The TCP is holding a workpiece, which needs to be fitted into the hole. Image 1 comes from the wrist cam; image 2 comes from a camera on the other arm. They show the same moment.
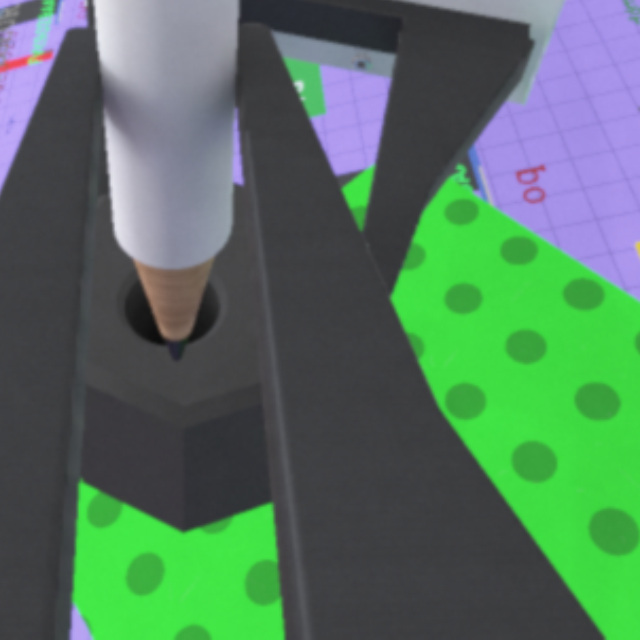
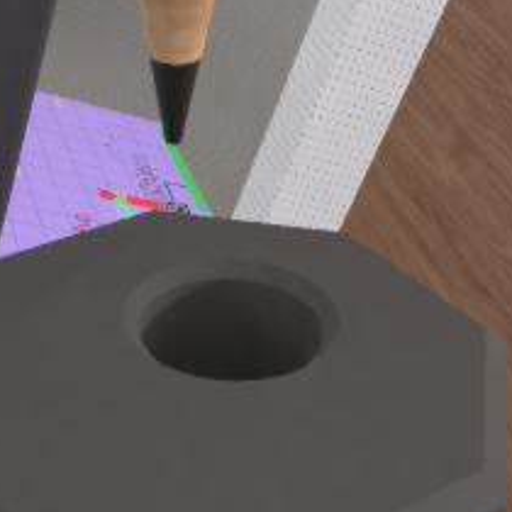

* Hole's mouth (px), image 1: (172, 300)
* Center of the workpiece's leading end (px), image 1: (176, 356)
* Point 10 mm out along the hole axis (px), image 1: (171, 260)
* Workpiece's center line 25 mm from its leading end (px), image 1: (173, 242)
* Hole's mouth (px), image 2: (231, 315)
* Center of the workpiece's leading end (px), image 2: (173, 140)
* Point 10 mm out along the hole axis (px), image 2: (238, 201)
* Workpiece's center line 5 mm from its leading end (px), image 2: (174, 81)
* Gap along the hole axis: 0.77 cm
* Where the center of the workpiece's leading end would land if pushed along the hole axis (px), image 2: (172, 224)
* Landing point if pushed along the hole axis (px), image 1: (177, 387)

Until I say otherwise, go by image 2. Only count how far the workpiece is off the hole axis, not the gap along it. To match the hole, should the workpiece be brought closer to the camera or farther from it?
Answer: Closer

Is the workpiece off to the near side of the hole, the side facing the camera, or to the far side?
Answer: far

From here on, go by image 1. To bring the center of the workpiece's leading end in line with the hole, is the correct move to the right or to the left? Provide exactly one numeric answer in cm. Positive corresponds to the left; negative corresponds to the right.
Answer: 0.06
